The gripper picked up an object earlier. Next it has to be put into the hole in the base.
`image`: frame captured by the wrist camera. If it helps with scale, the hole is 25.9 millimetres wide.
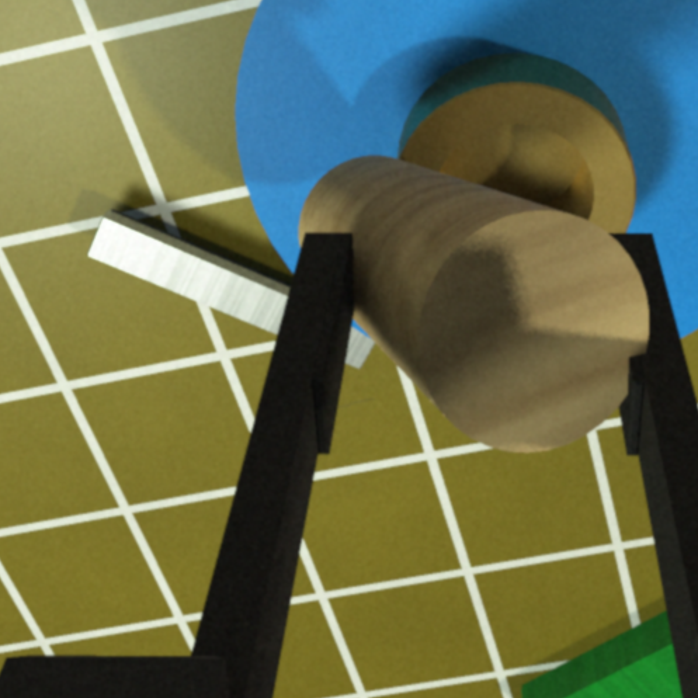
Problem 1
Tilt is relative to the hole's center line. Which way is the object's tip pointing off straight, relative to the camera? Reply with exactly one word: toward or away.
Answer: away
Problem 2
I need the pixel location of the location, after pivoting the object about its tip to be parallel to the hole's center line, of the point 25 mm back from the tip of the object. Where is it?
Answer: (358, 321)
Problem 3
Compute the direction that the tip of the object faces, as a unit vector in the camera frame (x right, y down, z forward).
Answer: [-0.30, -0.12, 0.95]
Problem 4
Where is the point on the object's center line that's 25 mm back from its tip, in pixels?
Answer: (415, 256)
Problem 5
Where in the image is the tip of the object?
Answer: (373, 230)
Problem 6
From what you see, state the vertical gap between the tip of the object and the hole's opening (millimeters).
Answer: 12.4 mm
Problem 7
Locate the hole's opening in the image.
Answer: (514, 197)
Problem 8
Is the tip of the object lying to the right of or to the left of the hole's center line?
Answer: Left
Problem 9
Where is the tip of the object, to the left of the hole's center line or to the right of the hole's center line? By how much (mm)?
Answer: Left, 21.8 mm
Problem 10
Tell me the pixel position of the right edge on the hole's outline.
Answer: (593, 201)
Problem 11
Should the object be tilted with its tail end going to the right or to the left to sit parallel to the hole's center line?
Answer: Left
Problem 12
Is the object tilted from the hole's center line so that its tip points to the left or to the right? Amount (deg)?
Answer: Left, 17°
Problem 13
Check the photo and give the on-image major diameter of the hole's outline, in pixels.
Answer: 159 px
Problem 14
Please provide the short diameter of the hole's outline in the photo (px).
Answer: 141 px
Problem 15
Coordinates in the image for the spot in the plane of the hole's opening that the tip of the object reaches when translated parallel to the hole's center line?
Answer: (380, 193)
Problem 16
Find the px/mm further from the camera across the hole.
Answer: 5.5
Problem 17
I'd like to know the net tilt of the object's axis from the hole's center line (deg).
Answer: 27°
